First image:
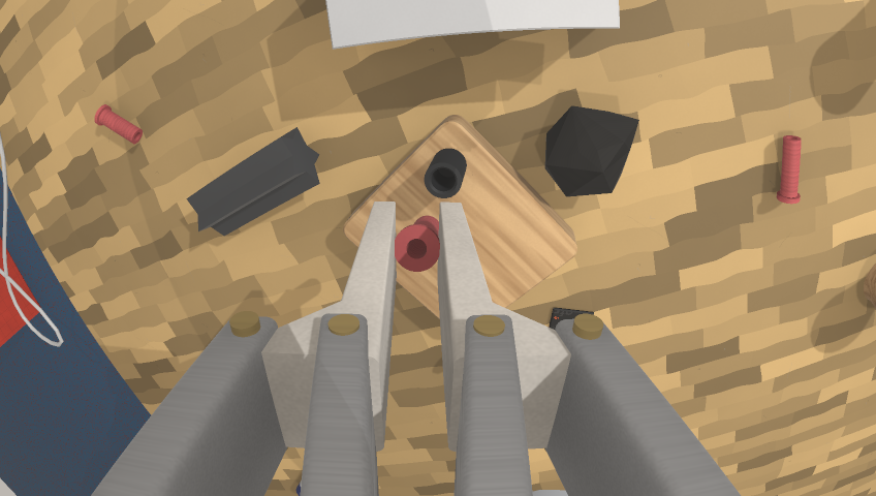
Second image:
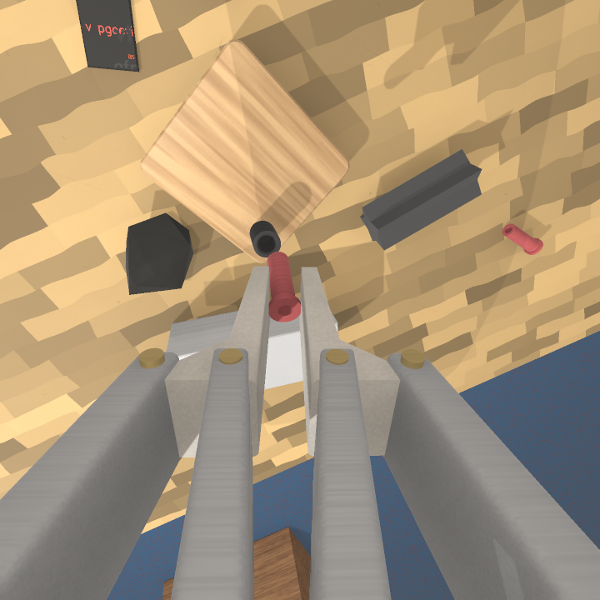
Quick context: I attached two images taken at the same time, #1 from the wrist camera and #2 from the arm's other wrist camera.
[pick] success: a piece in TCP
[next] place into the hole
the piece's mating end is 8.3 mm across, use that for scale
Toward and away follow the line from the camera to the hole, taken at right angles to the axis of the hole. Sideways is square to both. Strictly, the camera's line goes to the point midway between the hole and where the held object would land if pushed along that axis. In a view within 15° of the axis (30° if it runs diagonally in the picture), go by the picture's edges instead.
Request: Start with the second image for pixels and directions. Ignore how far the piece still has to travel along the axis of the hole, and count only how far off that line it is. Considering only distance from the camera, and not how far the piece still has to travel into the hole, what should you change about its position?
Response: Move it farther from the camera

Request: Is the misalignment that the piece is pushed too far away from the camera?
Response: No

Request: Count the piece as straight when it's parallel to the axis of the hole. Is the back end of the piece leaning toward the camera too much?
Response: No

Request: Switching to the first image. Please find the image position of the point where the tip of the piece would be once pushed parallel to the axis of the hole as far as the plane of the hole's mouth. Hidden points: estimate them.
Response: [442, 191]

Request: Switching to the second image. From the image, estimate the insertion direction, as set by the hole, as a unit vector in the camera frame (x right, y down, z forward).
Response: [-0.21, -0.45, 0.87]

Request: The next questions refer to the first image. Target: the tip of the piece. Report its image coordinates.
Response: [427, 229]

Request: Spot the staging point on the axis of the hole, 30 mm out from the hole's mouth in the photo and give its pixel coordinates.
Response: [428, 215]

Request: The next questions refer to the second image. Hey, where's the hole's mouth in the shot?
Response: [267, 244]

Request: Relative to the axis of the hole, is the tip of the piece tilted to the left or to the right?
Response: right

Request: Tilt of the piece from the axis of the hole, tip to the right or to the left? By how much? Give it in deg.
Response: 9.3° right

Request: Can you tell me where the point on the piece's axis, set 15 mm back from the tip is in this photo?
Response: [281, 286]

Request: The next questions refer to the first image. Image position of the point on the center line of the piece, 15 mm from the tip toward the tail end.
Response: [421, 239]

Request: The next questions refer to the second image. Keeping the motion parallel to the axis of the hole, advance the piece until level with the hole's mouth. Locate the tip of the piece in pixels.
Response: [267, 236]

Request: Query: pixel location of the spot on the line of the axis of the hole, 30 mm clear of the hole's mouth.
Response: [277, 268]

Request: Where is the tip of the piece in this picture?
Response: [277, 260]

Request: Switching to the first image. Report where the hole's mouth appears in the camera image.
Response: [442, 180]
